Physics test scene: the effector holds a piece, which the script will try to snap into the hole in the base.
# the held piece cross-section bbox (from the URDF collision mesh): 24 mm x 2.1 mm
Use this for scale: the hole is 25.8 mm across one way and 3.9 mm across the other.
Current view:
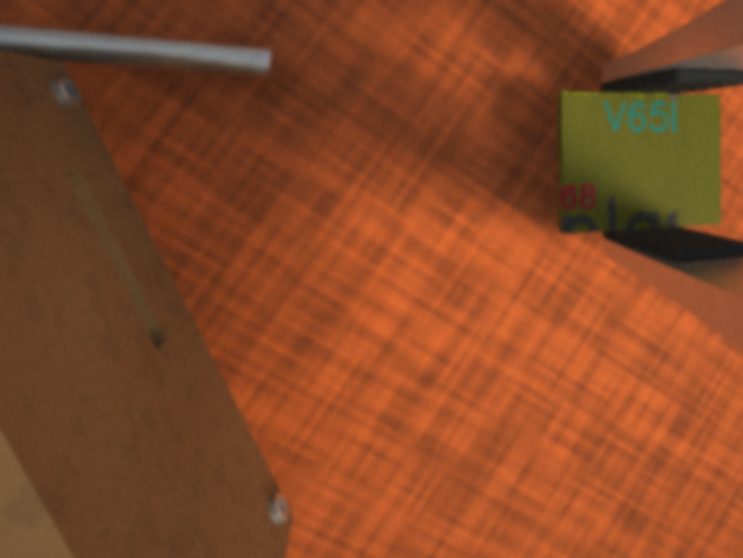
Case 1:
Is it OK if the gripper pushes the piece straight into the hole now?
Not yet. Swing the piece's tail end 22° toward the top of the picture and 7° toward the viewer, pivoting on its leading end. Shift the piece 13 mm toward the top of the picture and 7 mm toward the viewer. Then push it straight in.
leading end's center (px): x=559, y=162
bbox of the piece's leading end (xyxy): [556, 91, 562, 234]
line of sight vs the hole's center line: 67°
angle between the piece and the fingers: 90°
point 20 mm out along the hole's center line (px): x=265, y=198
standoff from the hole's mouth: 63 mm
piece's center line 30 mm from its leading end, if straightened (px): x=704, y=96
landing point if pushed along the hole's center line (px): x=178, y=336
